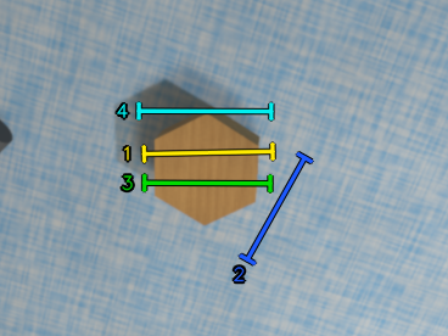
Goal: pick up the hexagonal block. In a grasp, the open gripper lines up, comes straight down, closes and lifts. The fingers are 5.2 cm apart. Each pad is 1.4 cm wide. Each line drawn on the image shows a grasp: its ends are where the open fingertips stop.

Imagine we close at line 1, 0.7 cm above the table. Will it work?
Yes
